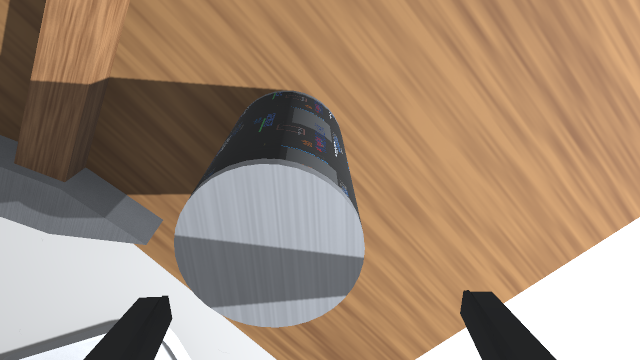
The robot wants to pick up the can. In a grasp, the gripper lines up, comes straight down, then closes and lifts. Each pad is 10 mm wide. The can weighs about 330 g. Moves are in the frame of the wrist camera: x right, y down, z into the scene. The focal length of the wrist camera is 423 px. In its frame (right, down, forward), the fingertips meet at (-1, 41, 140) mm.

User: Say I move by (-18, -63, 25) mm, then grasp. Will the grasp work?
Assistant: No.

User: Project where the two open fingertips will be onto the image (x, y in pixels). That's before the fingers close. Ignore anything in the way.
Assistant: (147, 124) and (394, 121)

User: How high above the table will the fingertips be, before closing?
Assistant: 87 mm
